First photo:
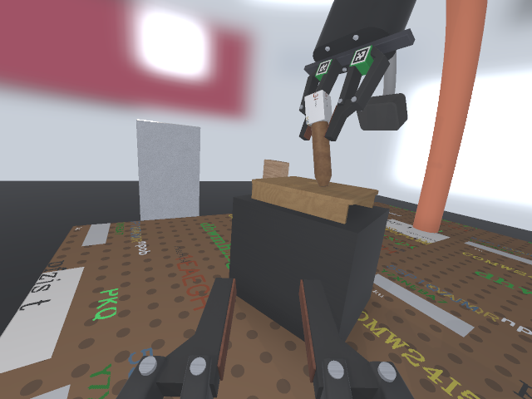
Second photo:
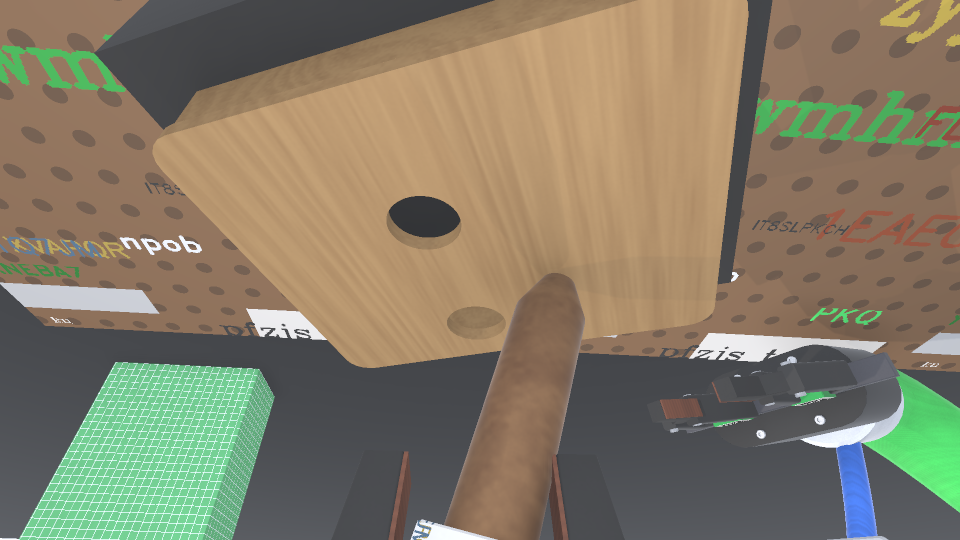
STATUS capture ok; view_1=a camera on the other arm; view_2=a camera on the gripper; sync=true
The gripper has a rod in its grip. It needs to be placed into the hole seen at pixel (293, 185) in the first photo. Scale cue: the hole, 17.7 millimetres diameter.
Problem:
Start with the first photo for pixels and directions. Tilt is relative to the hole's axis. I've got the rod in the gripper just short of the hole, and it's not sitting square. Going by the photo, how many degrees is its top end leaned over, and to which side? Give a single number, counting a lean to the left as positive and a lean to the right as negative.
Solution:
11°
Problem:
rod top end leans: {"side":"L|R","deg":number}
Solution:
{"side":"L","deg":11}
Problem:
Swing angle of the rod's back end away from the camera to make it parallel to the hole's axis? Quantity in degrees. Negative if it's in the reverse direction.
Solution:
-12
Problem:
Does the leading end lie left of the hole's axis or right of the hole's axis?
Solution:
Right
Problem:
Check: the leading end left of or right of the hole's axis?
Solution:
Right
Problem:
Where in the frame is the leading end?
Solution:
(323, 186)
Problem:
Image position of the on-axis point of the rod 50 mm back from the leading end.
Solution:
(320, 138)
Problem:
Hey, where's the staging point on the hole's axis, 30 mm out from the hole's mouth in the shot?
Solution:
(296, 156)
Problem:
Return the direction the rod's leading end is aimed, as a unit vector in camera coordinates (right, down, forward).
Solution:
[0.06, 1.00, -0.02]
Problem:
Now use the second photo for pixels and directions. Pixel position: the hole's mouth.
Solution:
(476, 323)
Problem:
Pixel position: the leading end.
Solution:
(558, 284)
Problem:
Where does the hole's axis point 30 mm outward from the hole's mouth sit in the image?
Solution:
(474, 420)
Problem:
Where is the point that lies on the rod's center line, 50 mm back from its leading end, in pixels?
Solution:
(507, 471)
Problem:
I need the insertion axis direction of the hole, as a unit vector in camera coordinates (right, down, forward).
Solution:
[0.02, -0.77, 0.64]
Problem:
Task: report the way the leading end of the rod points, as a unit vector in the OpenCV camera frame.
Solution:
[0.30, -0.72, 0.62]
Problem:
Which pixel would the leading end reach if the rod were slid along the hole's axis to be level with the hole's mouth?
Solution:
(557, 277)
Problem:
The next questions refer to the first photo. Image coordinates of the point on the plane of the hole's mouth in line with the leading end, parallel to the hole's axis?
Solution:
(323, 188)
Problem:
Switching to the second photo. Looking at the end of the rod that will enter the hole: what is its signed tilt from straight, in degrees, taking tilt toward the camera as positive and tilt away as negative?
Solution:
-2°
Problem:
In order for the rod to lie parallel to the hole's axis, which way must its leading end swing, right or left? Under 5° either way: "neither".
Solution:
Left
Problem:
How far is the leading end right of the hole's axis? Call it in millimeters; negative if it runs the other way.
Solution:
23.0
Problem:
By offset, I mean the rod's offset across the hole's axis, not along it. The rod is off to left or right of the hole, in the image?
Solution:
Right
